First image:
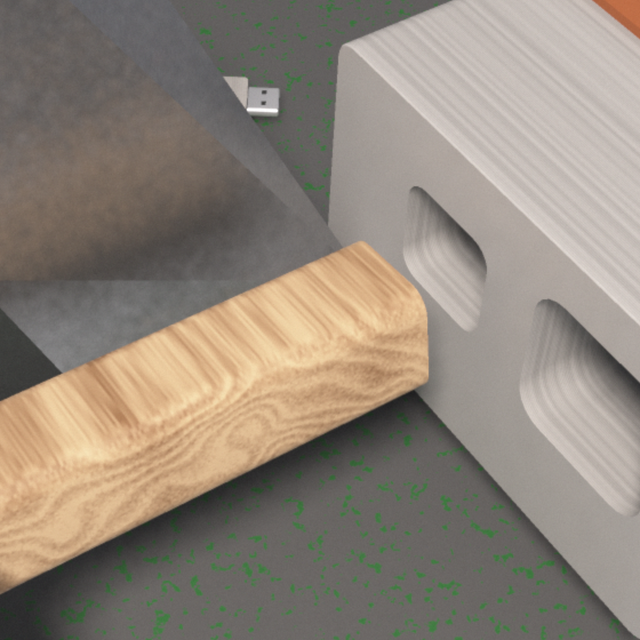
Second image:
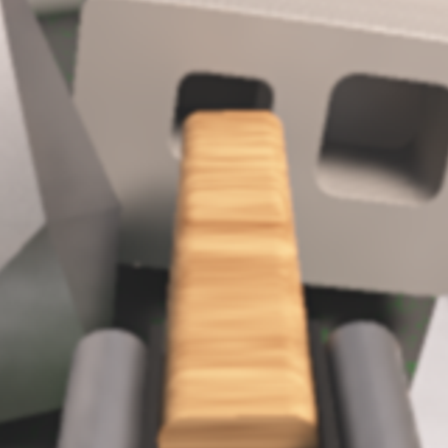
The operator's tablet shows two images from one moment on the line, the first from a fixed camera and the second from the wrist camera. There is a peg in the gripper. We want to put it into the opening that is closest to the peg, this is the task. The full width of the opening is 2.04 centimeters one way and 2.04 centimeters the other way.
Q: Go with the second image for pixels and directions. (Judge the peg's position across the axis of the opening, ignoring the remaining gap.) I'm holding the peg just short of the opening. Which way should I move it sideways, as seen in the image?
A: Left.
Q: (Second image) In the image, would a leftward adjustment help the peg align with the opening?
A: Yes
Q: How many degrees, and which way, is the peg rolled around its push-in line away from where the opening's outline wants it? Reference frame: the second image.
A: 10° counterclockwise.
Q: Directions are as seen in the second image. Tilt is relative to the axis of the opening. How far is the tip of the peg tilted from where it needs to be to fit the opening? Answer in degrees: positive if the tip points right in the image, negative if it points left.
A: +2°
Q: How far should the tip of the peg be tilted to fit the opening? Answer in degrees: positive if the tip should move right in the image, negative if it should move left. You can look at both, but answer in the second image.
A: -2°
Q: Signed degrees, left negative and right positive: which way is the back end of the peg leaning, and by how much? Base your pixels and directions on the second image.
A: -2°
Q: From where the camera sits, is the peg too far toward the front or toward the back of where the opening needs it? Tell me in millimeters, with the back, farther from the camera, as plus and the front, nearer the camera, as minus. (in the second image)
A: +3.9 mm
